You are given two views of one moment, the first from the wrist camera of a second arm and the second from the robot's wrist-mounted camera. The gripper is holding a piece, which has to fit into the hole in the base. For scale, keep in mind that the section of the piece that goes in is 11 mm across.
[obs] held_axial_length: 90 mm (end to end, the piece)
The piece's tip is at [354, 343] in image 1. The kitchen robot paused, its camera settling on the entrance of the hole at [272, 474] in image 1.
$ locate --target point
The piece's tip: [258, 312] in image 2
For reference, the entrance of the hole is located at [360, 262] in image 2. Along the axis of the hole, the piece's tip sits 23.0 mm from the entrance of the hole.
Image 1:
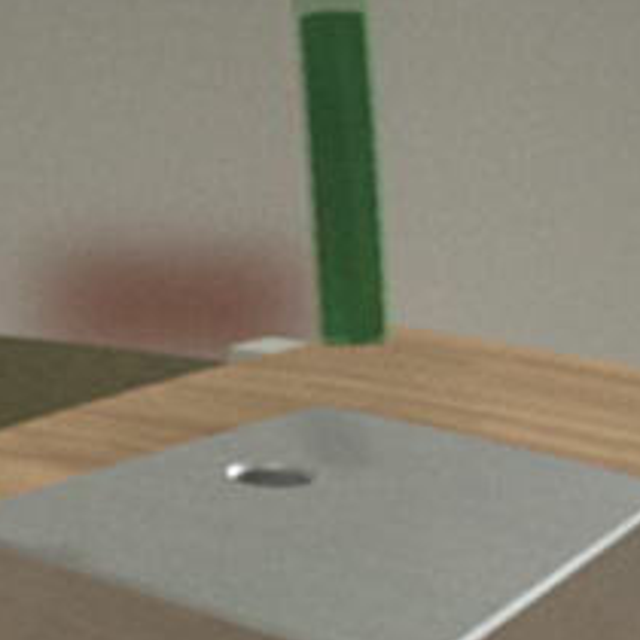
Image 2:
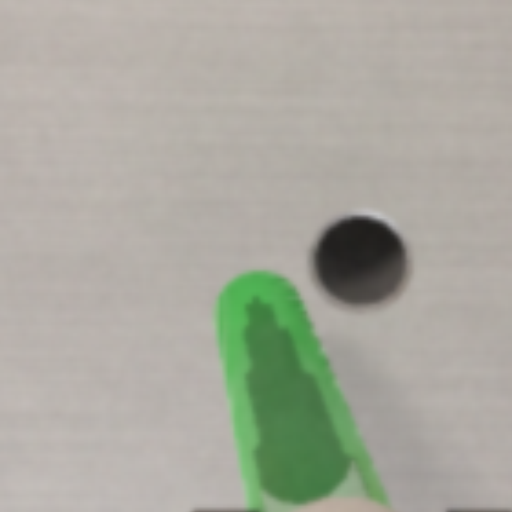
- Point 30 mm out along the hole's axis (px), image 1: [281, 287]
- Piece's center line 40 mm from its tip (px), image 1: [336, 79]
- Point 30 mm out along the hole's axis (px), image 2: [362, 317]
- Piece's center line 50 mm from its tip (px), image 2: [301, 455]
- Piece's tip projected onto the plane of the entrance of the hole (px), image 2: [269, 270]
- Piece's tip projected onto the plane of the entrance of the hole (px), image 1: [343, 488]
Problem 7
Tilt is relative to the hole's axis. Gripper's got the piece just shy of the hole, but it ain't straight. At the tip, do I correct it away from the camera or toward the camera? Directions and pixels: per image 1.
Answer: Away
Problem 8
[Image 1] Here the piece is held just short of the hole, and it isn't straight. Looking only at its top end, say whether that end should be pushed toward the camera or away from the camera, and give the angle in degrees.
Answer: Toward the camera, 4°
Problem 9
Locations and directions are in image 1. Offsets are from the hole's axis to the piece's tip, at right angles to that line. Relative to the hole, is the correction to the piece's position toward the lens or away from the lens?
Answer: Away from the lens
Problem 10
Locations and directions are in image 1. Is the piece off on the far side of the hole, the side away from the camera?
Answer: No
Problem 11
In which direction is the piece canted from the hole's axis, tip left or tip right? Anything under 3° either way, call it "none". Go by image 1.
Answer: Right
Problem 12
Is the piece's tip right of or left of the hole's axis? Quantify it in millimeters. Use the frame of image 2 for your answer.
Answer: Left, 12.5 mm
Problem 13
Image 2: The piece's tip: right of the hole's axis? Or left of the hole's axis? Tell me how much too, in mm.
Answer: Left, 12.5 mm
